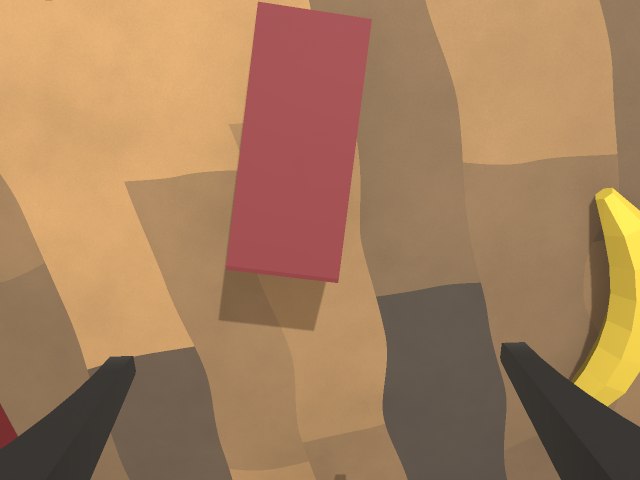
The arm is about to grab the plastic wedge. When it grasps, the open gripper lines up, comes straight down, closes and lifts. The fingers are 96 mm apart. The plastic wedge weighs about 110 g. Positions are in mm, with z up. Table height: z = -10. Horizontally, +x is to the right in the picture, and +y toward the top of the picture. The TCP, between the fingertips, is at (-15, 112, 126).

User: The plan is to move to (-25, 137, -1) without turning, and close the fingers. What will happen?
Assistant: It's held firmly, and lifts cleanly.

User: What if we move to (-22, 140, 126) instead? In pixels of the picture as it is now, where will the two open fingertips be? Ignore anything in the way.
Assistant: (92, 262) and (488, 249)

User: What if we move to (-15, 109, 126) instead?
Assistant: (136, 373) and (499, 360)

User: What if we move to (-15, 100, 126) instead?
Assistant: (143, 401) and (498, 388)

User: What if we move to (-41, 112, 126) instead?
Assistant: (36, 364) and (404, 351)

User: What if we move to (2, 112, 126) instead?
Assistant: (199, 362) and (564, 349)

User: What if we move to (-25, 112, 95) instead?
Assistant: (134, 307) and (437, 297)
